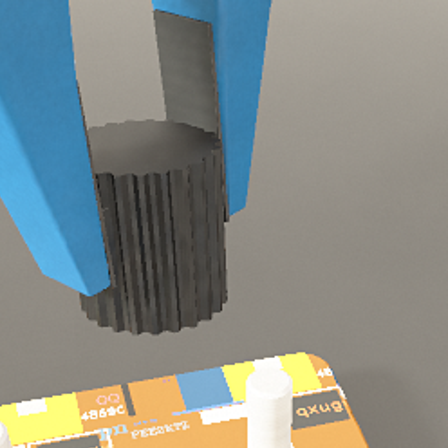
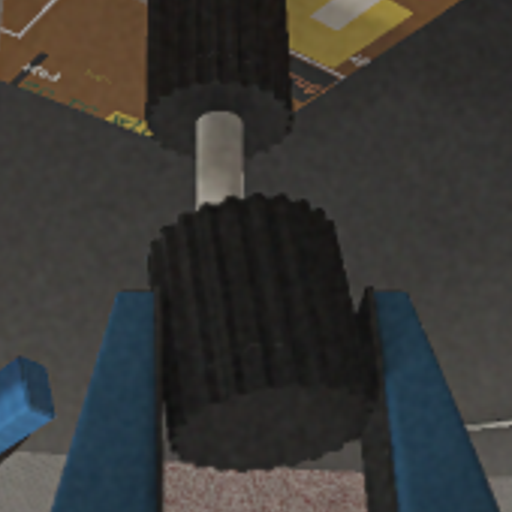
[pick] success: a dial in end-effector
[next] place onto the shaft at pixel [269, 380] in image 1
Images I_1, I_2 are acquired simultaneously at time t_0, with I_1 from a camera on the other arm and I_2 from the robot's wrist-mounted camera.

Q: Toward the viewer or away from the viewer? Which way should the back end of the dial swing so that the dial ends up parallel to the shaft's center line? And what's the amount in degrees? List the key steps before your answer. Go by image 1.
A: Leading end at (154, 298)
20 mm back along its center line: (141, 161)
If it were straight, that would be at (141, 173)
The difference has a component of 14.4 px away from the viewer
At about 4.08 px/mm, that's 14.4 / 4.08 = 3.5 mm
Its back end leans asin(3.5 / 20) = 10° that way, so its leading end points toward the viewer
Final answer: 10° toward

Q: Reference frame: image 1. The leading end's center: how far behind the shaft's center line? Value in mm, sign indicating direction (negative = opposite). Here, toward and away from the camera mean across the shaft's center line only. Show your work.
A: Image 1: leading end at (154, 298), shaft at (269, 380)
Image 2: leading end at (242, 250), shaft at (221, 313)
Let g be the gap along the axis, d the offset away from image 1's camera, and s the offset to the right in image 1
s ≈ -15.7 mm
In image 1 it looks 11.6 mm out along the axis: 0.74 g + 0.67 d + 0.05 s = 11.6
In image 2 it looks -7.0 mm out along the axis: 0.92 g - 0.25 d + 0.3 s = -7.0
Solving: g = 1.9 mm, d = 16.3 mm
Final answer: 16.3

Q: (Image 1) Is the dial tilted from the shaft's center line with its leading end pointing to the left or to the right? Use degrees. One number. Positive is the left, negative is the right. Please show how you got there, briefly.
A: Leading end at (154, 298)
20 mm back along its center line: (141, 161)
If it were straight, that would be at (141, 173)
The difference has a component of 1.0 px to the left
At about 7.64 px/mm, that's 1.0 / 7.64 = 0.1 mm
Its back end leans asin(0.1 / 20) = 0° that way
Final answer: 0

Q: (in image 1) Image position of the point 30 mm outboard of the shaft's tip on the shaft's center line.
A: (271, 182)

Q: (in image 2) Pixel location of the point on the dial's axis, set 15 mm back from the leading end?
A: (262, 369)

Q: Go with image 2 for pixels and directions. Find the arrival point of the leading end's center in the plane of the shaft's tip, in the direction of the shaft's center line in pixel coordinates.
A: (242, 234)

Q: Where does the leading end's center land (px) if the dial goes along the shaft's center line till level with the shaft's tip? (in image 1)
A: (155, 309)

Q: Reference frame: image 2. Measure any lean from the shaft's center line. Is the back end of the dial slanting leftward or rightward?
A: It slants rightward.

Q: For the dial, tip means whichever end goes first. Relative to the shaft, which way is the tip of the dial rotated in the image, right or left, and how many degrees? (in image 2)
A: Left, 8 degrees

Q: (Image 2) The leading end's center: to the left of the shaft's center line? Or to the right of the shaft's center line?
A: Right

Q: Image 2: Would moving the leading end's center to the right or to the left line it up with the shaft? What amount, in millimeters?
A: 2.6 mm left
